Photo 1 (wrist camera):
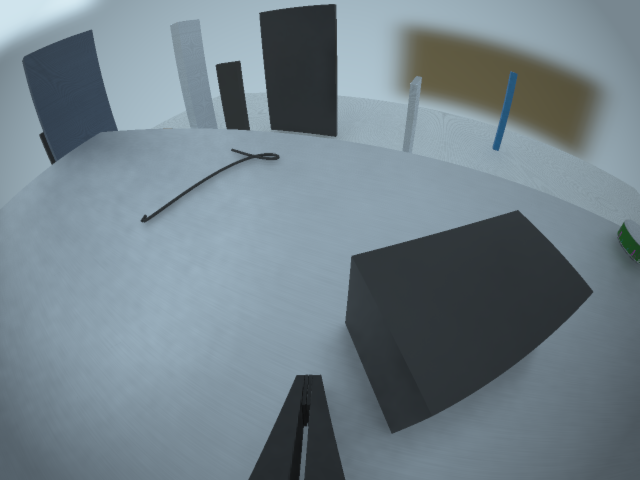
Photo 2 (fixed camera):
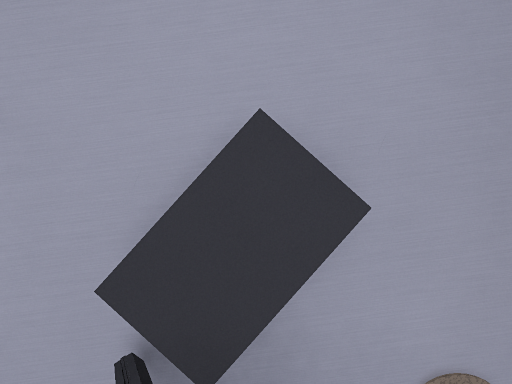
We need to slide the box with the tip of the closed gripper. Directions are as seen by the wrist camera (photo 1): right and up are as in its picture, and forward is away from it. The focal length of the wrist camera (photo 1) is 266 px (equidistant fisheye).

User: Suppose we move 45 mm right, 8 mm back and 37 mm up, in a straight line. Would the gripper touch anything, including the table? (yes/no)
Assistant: yes

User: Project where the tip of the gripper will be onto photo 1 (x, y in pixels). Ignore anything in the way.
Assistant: [388, 332]

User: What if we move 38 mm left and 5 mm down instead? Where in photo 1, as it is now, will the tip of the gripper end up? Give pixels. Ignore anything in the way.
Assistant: [250, 388]

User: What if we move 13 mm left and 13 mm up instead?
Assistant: [288, 366]

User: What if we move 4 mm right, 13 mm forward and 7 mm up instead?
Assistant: [316, 366]
